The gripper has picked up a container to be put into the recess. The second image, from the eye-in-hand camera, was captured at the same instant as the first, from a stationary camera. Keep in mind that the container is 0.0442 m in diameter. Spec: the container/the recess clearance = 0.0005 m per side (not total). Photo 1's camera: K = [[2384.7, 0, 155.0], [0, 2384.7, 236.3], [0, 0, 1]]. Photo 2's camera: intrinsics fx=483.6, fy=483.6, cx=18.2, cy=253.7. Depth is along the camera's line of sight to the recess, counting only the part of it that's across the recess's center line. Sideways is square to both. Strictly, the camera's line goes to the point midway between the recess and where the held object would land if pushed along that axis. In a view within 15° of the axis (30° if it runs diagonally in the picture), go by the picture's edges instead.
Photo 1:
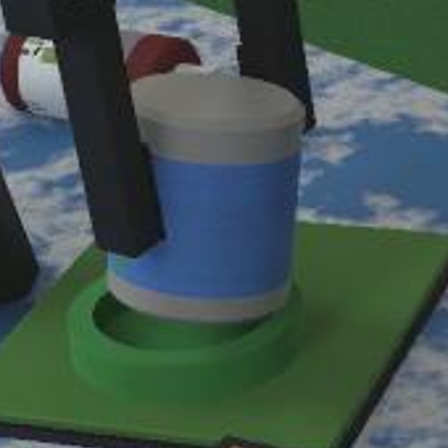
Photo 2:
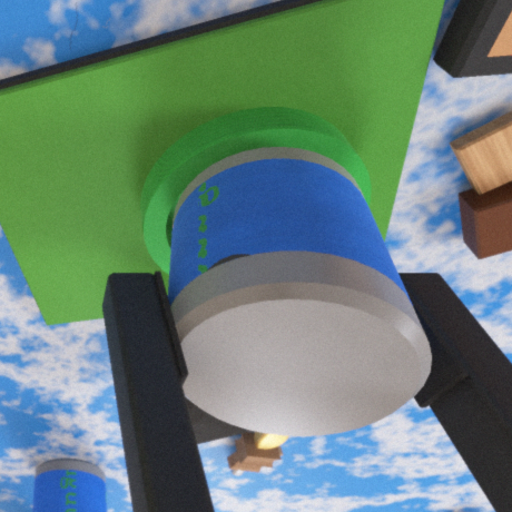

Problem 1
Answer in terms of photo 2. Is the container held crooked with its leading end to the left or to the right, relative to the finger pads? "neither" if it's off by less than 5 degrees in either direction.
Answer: right

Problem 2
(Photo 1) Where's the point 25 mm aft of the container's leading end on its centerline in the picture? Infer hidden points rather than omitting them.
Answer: (204, 197)

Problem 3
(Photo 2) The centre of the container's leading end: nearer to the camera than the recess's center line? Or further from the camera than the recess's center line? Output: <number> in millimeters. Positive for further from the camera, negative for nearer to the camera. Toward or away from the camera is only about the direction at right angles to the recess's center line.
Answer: -3.9

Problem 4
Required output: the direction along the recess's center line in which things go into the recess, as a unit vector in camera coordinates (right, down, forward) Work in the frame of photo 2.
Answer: [0.09, -0.70, 0.71]

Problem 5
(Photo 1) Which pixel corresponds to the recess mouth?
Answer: (184, 306)

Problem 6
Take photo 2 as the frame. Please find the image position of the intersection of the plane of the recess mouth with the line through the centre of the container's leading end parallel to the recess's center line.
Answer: (257, 208)

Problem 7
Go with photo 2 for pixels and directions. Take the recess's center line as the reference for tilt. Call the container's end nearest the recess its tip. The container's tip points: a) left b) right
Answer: b

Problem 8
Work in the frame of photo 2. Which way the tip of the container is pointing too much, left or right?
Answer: It points too much to the right.

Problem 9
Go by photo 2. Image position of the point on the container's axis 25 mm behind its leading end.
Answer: (271, 284)

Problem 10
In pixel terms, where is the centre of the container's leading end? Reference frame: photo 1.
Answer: (197, 294)

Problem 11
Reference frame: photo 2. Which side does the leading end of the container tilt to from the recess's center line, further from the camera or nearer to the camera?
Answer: further

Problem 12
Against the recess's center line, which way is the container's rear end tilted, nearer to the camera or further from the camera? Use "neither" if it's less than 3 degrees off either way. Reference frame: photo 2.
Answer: nearer

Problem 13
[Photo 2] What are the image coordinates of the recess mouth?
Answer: (250, 222)

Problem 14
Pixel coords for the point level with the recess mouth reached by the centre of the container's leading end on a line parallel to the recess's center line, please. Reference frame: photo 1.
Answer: (198, 311)

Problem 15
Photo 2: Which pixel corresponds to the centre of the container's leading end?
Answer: (261, 219)

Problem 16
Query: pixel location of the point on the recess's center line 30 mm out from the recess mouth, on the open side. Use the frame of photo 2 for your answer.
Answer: (283, 306)

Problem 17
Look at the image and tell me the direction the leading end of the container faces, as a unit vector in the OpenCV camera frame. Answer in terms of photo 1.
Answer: [-0.07, 0.94, 0.33]

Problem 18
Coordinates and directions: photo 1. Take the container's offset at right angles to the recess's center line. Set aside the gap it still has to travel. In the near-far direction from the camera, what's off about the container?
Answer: It's too near the camera.
